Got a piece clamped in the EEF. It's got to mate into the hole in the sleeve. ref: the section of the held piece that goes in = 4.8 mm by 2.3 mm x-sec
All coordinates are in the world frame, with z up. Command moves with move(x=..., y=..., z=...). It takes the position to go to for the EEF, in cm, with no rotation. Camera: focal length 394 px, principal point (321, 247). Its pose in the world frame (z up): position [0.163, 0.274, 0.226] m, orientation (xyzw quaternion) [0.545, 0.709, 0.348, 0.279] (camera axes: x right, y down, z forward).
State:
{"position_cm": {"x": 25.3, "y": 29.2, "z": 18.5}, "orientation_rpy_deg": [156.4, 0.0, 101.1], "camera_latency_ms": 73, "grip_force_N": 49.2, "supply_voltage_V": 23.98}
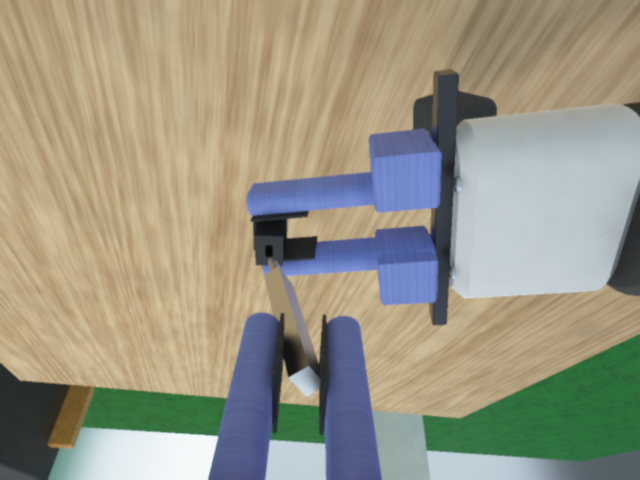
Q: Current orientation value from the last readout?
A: [156.4, 0.0, 101.1]

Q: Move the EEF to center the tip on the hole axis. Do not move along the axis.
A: move(x=25.5, y=29.1, z=18.6)
